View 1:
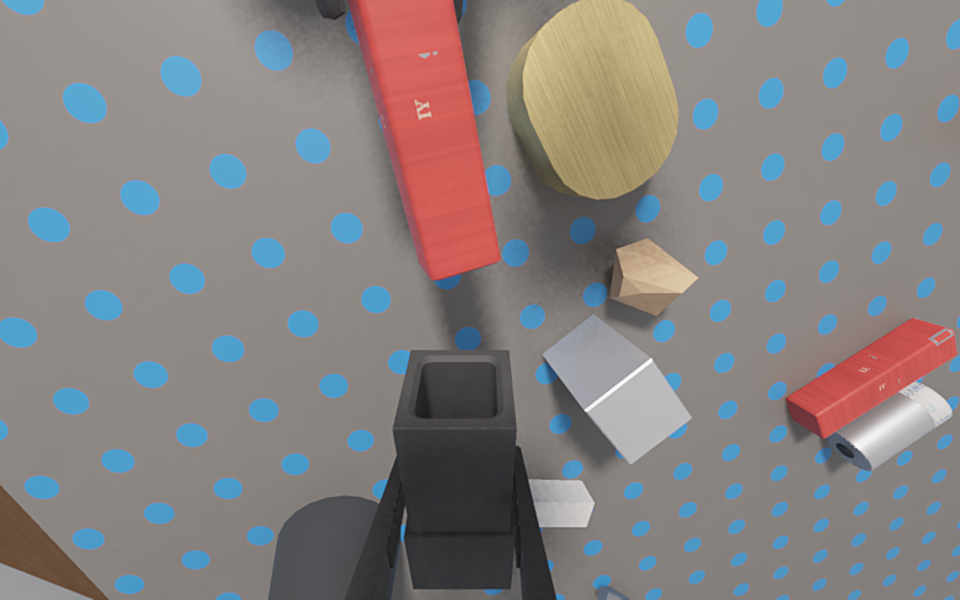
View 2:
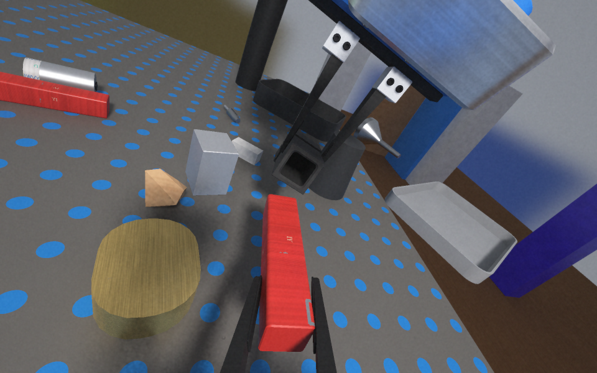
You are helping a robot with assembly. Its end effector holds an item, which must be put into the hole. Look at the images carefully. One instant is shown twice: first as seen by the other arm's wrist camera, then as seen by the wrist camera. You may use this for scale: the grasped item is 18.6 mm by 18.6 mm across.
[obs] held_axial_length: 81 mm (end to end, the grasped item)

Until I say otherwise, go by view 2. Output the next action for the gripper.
Tilt the item's back end 5° left and 13° to the near side, pivoting on its leading end. Turn it 20° clockwise, as seen from its back end. Move the item 11.2 mm right and 19.1 mm to the near side. Then slide it straight in.
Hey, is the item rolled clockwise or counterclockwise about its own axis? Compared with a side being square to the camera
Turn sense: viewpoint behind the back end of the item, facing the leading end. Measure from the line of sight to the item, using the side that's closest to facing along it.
Clockwise
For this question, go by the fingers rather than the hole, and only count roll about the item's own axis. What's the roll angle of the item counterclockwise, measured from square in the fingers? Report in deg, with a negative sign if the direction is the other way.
-15
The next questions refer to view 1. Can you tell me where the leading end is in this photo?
(458, 263)
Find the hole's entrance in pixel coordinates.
(457, 384)
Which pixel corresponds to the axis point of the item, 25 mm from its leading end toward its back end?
(436, 166)
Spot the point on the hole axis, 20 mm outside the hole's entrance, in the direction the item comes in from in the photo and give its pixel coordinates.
(454, 317)
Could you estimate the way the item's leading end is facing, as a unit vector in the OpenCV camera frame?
[0.20, 0.90, 0.39]
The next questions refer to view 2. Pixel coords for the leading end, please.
(279, 207)
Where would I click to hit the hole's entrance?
(298, 169)
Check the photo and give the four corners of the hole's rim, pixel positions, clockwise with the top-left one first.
(294, 150), (317, 166), (301, 188), (278, 173)
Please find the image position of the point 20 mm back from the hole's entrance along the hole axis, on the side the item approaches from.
(298, 178)
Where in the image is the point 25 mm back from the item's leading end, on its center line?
(280, 234)
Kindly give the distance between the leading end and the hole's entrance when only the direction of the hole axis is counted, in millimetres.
22.4 mm
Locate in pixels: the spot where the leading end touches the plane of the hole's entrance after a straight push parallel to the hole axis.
(281, 194)
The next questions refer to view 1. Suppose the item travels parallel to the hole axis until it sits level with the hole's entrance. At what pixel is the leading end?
(460, 331)
